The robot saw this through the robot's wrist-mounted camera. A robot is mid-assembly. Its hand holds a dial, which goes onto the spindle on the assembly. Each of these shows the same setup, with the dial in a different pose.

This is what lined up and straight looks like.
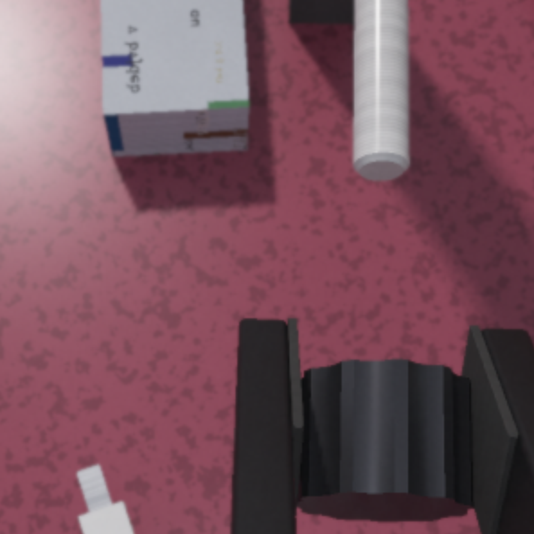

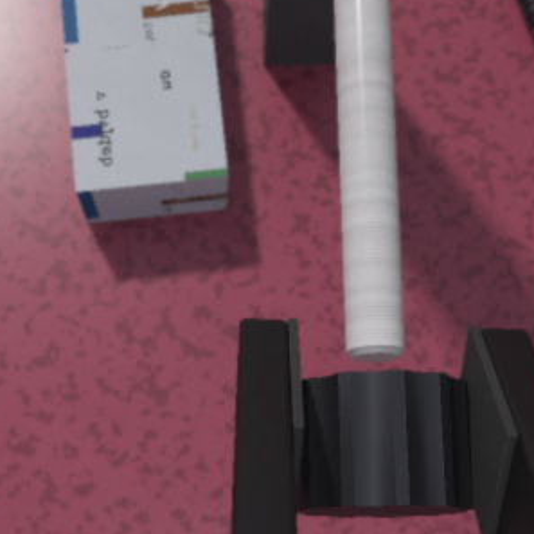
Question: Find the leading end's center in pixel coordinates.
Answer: [377, 386]
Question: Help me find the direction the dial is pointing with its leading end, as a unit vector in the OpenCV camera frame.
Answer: [0.00, -0.98, 0.20]

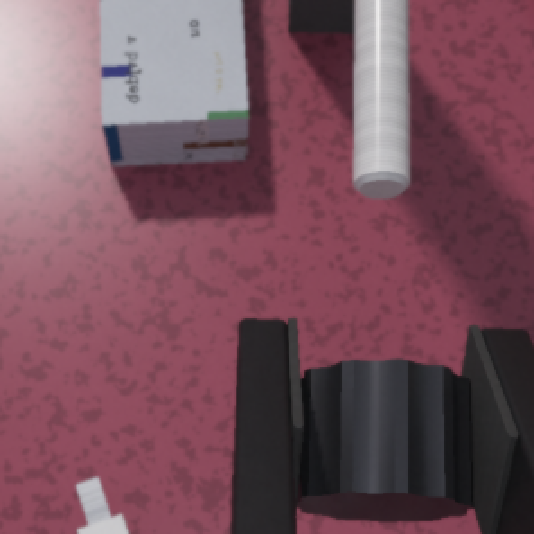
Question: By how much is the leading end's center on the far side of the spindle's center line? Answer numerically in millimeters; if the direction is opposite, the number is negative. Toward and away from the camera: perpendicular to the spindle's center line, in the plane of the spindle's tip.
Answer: 0
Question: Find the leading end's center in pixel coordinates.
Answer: [380, 384]
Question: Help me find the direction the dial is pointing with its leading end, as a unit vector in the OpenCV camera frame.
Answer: [0.06, -0.96, 0.28]

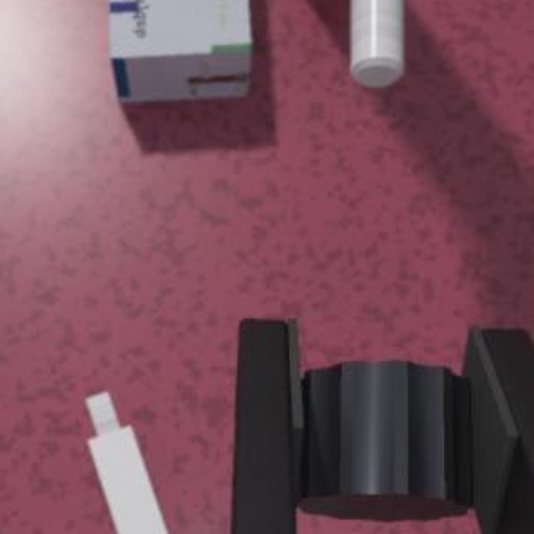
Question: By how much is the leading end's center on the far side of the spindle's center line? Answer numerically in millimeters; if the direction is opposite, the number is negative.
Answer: -4
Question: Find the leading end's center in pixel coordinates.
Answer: [380, 384]
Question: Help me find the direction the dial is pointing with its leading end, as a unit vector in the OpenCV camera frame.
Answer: [0.05, -0.96, 0.27]

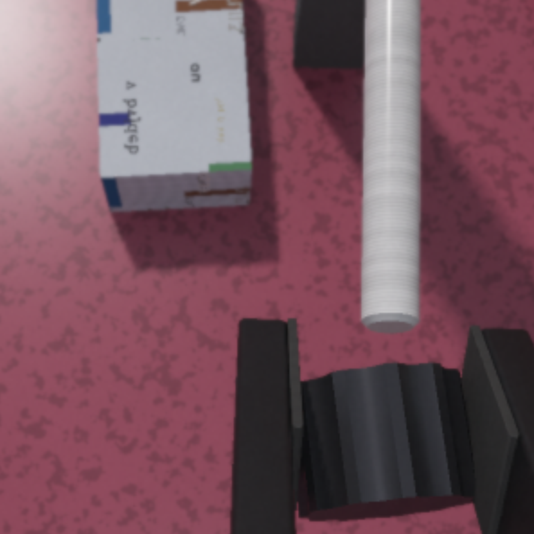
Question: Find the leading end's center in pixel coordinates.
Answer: [371, 385]
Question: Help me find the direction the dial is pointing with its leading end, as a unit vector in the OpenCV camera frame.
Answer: [-0.09, -0.97, 0.24]

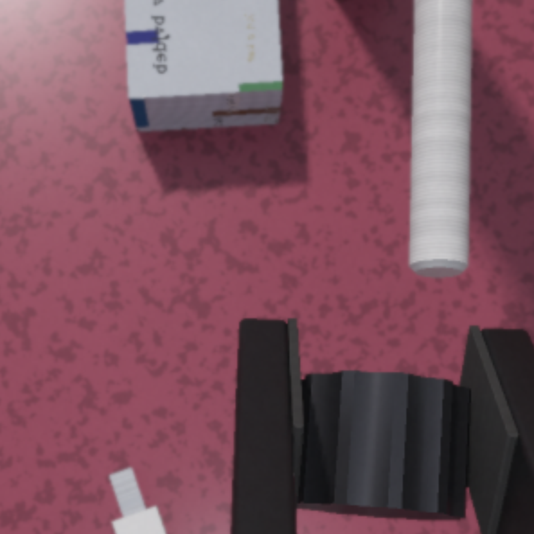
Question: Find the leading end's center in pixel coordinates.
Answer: [381, 387]
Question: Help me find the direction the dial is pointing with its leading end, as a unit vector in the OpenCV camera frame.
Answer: [0.09, -0.98, 0.17]

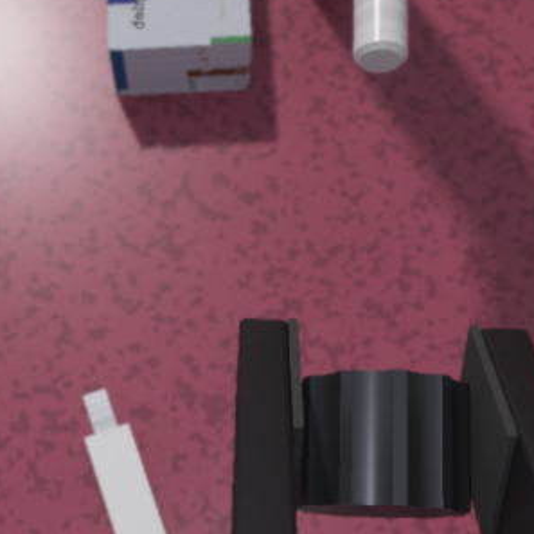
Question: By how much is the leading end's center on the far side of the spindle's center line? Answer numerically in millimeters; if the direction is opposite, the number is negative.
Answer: 0
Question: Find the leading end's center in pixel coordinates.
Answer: [379, 386]
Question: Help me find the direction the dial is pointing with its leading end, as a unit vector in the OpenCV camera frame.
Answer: [0.04, -0.98, 0.19]
